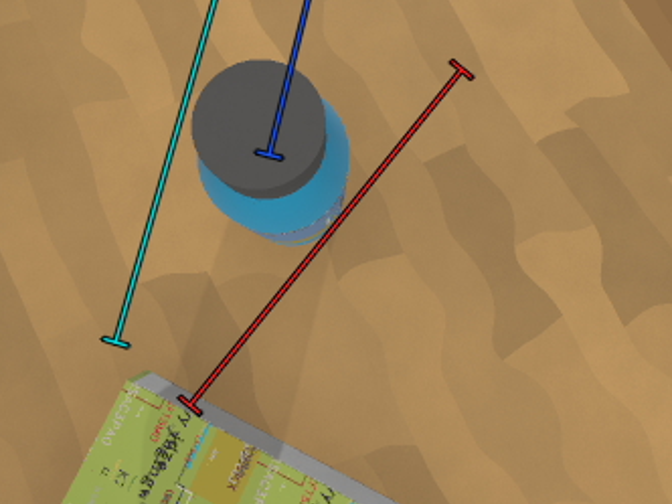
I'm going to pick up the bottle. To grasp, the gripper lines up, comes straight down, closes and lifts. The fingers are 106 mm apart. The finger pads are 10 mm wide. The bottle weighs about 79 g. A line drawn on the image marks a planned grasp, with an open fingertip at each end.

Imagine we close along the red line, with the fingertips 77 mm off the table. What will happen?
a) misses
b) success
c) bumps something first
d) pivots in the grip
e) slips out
a
